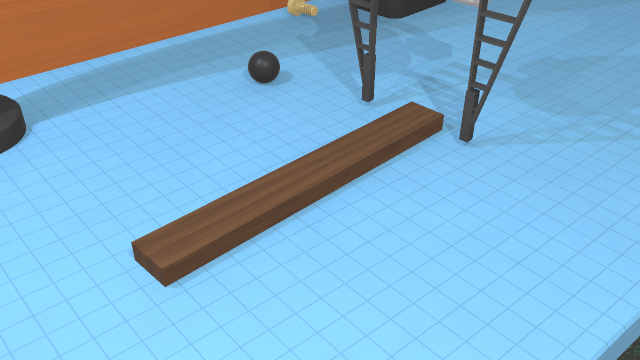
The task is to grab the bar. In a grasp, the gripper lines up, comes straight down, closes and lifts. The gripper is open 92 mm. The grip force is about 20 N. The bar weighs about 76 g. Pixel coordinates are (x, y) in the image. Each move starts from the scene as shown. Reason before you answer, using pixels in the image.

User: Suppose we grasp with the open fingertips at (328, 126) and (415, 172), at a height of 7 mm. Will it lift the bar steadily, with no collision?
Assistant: Way in: clear.
The fingers overlap it by 7 mm from their tips.
Width at the pads: 32 mm
Once gripped, the pads press on it head-on.
Weight: about 76 g
Center of mass: (311, 177), 59 mm horizontally from the middle of where it's gripped
The pads can hold that.
Answer: Yes

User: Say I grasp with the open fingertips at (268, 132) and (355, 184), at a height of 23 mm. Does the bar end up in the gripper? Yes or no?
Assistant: Way in: clear.
Between the pads: nothing. They close 9 mm short of it.
Answer: No

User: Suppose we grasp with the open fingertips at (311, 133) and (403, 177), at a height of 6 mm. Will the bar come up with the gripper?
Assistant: Way in: clear.
The fingers overlap it by 8 mm from their tips.
Width at the pads: 32 mm
Once gripped, the pads press on it head-on.
Weight: about 76 g
Center of mass: (311, 177), 46 mm horizontally from the middle of where it's gripped
The pads can hold that.
Answer: Yes.
